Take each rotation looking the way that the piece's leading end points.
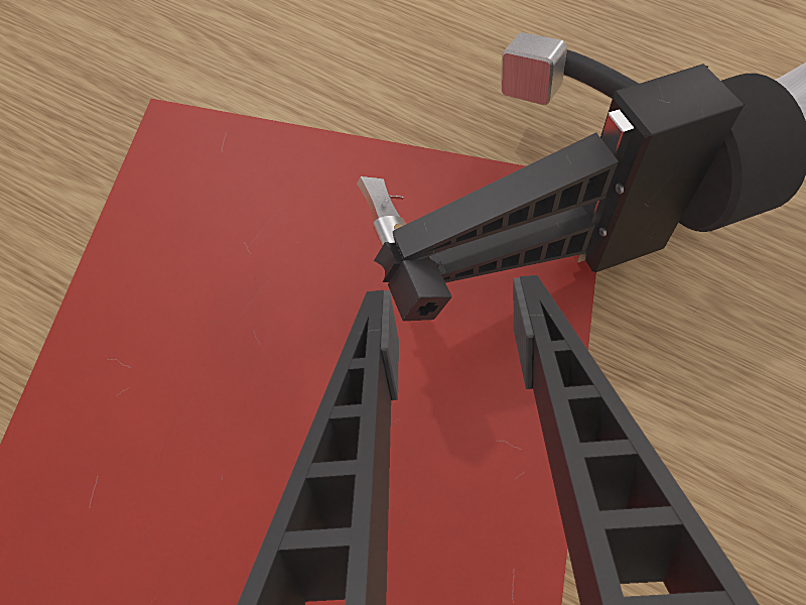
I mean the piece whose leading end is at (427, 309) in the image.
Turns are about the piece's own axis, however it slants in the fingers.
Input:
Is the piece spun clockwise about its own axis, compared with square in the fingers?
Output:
No

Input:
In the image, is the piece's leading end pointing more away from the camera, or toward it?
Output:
Toward

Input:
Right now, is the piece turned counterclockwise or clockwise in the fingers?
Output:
Counterclockwise
